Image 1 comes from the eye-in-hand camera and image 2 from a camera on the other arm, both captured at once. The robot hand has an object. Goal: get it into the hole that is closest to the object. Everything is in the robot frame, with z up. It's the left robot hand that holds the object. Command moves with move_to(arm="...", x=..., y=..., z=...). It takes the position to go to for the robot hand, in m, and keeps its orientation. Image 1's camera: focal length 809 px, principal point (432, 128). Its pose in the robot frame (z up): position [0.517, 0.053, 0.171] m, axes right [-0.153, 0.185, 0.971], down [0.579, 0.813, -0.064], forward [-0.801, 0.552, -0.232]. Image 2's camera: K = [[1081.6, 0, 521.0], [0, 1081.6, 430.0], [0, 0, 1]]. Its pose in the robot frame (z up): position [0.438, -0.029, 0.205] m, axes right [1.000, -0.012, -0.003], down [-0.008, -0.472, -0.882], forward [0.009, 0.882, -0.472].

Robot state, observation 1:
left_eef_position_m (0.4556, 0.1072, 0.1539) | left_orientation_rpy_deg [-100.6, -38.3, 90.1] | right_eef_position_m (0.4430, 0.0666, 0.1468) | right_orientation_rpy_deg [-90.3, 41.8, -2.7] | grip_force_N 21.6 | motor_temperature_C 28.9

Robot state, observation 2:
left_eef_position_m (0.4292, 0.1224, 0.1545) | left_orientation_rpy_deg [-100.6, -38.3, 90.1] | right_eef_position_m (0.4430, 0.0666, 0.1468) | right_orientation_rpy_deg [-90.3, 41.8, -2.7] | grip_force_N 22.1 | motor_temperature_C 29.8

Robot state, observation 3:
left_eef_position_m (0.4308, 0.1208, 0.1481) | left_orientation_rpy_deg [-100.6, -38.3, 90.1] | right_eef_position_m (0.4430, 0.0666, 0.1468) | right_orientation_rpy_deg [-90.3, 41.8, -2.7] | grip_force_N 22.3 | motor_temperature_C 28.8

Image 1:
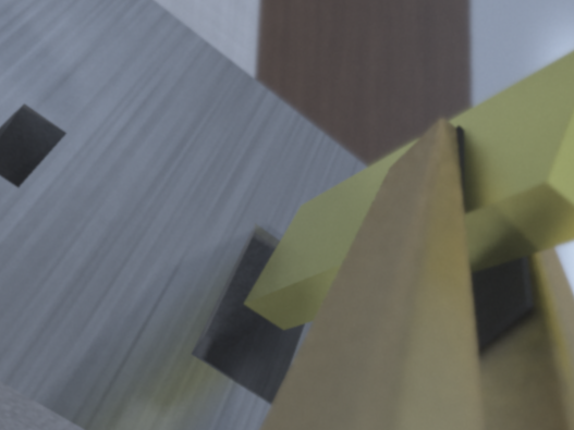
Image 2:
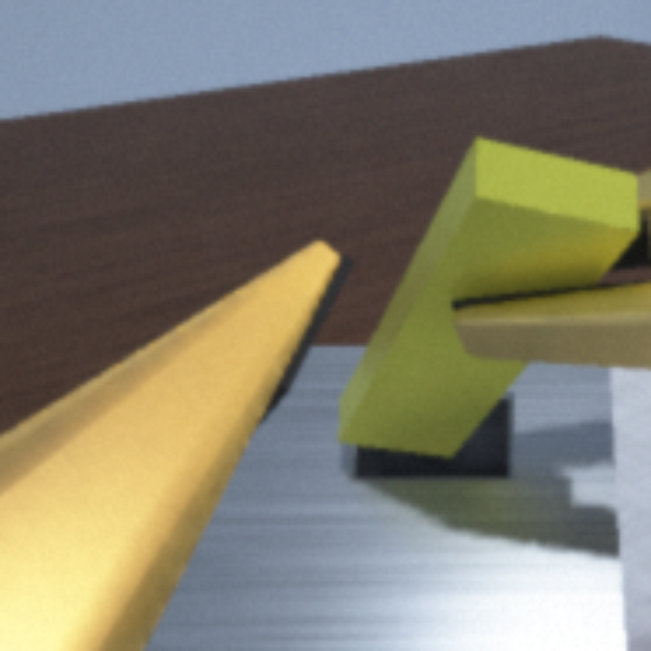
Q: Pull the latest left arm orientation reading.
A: [-100.6, -38.3, 90.1]
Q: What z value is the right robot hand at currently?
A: 0.1468 m
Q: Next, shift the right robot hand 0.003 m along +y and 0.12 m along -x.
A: move_to(arm="right", x=0.3230, y=0.0696, z=0.1468)
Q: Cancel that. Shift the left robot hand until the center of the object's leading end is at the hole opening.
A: move_to(arm="left", x=0.4372, y=0.1258, z=0.1437)
